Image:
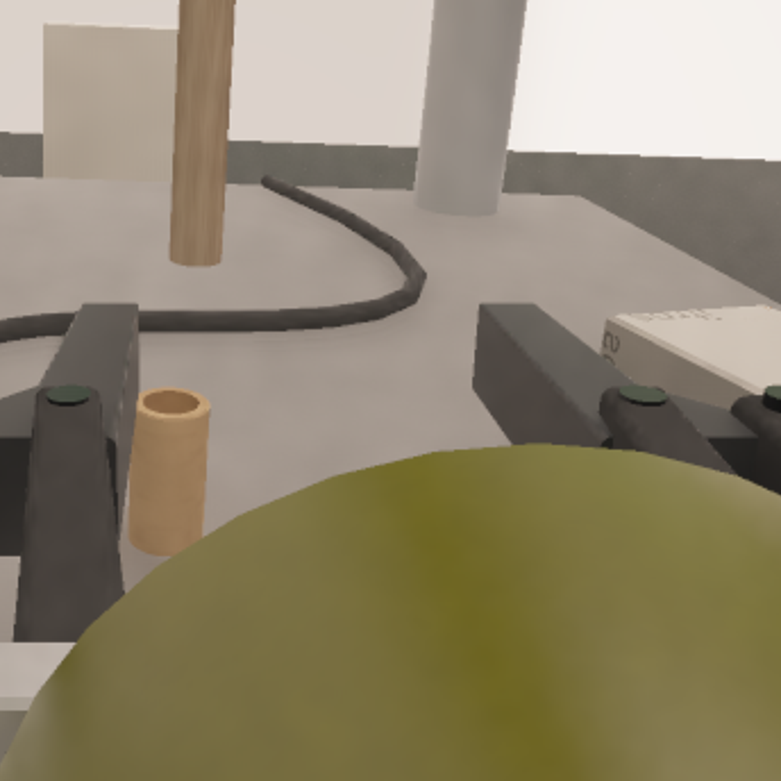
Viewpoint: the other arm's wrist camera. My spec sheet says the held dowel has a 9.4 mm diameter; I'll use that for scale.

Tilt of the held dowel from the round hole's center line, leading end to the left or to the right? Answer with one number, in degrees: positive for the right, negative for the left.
0
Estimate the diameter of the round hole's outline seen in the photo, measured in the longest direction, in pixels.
57 px
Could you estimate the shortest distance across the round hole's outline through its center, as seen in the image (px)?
24 px
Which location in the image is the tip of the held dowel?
(195, 259)
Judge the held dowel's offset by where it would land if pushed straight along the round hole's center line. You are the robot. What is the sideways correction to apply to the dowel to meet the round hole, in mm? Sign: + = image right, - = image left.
-3.3 mm
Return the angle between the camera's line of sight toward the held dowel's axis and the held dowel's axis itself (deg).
74 deg
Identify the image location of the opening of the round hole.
(170, 402)
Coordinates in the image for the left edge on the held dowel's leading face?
(169, 258)
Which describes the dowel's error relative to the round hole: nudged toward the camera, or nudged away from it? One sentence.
It's nudged toward the camera.
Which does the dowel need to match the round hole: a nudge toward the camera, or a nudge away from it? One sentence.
It needs a nudge away from the camera.
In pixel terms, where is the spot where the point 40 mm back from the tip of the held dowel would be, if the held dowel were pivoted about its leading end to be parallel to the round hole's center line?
(206, 28)
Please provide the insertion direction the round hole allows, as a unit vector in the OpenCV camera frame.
[-0.04, 0.95, 0.30]
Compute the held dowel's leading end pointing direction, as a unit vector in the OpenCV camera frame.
[-0.04, 0.95, 0.30]
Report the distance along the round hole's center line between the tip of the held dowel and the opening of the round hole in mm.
28.9 mm
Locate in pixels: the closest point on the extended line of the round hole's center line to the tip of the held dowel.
(176, 255)
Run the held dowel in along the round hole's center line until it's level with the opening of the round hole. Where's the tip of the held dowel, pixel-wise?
(188, 407)
